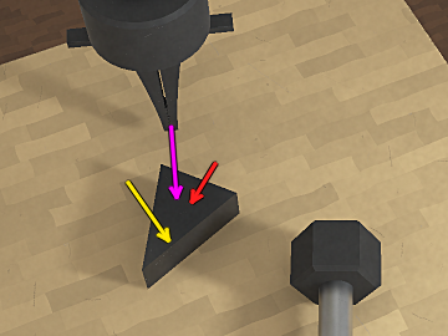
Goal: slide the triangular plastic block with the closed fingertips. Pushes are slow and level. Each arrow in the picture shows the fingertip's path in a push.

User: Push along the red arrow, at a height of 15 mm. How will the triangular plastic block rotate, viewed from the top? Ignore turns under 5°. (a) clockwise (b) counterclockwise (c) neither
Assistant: c
